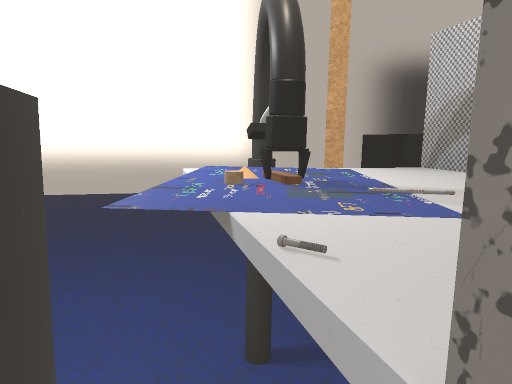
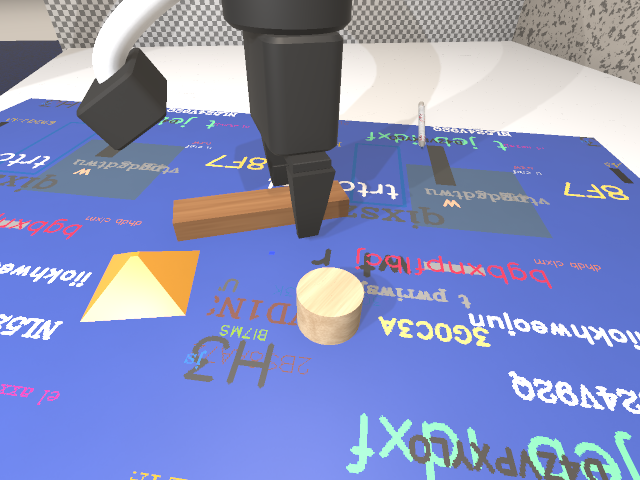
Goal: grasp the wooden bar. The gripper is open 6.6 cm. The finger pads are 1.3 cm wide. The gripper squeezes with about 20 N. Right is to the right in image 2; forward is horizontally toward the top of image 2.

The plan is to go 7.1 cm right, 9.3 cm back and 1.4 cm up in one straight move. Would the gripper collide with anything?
Yes
